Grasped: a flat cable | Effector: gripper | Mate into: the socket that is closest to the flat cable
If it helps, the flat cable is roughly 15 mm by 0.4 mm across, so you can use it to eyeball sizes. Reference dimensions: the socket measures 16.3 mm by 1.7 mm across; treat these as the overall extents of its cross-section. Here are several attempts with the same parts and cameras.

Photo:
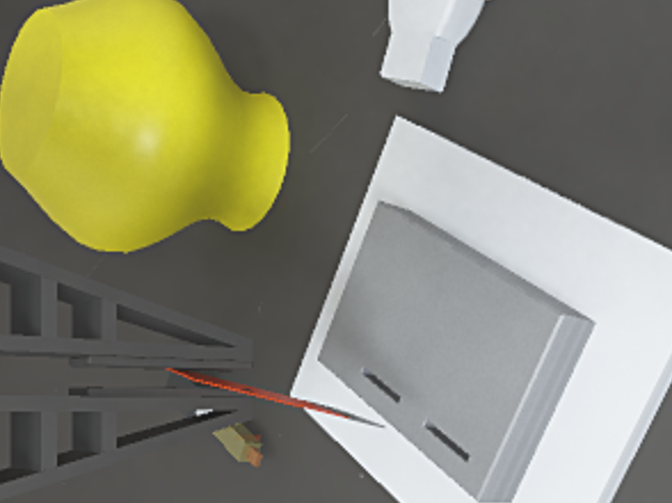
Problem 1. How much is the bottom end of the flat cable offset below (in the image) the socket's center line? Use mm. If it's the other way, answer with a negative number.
-3
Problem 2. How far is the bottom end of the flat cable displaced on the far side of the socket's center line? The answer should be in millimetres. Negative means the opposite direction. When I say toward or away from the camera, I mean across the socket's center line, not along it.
2
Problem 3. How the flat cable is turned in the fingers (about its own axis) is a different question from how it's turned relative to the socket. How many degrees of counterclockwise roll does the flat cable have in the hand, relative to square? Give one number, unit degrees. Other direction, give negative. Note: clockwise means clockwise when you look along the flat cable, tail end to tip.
-14
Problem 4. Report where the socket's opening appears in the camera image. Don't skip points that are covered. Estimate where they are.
(445, 440)
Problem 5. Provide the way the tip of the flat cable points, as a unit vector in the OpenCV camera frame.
[0.62, 0.20, 0.76]
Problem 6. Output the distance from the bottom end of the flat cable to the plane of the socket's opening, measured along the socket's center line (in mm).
22

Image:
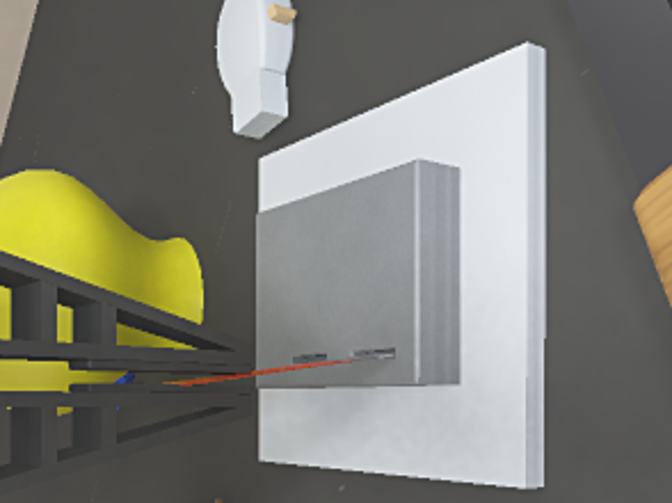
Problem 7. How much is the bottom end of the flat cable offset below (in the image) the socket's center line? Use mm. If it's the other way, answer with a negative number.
0
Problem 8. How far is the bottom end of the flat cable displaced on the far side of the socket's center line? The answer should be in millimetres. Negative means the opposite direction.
-4
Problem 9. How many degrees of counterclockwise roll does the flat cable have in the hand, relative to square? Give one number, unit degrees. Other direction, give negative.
0
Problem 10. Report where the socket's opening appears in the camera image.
(372, 354)
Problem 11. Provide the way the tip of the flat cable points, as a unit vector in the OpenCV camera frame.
[0.69, -0.15, 0.71]
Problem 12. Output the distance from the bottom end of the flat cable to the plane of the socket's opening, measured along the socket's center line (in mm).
3

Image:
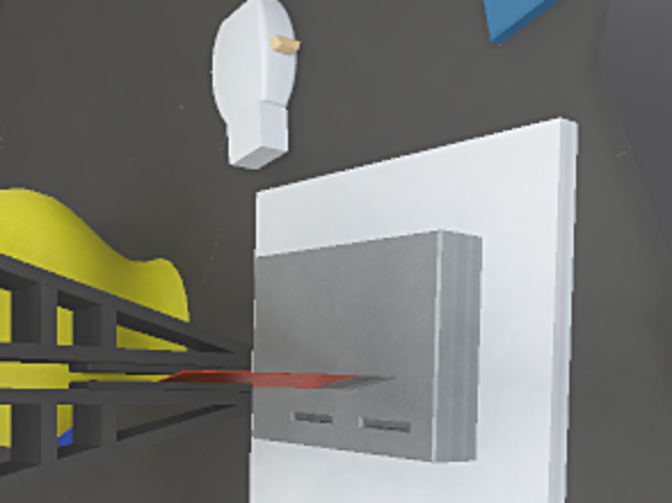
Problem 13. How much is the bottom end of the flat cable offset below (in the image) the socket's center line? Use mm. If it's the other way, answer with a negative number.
-9
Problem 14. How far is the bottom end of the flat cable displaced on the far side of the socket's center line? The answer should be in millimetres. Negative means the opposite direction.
2
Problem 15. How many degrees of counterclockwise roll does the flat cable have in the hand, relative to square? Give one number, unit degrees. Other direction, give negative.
8
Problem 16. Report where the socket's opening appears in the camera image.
(384, 424)
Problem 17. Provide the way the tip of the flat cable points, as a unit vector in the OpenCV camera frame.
[0.72, 0.00, 0.70]
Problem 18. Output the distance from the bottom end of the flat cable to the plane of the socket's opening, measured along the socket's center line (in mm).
1
